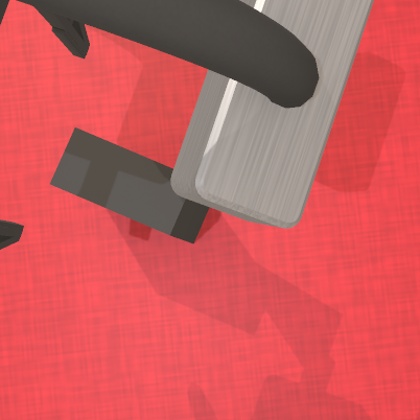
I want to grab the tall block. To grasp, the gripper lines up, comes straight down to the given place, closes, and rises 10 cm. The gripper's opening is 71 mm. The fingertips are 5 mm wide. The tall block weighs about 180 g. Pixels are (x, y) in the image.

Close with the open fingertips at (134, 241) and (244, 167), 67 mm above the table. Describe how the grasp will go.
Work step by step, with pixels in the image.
Way in: clear.
The fingers overlap it by 39 mm from their tips.
They meet a corner or a slope.
That's too steep for friction to hold.
Answer: It slips out as the fingers close.
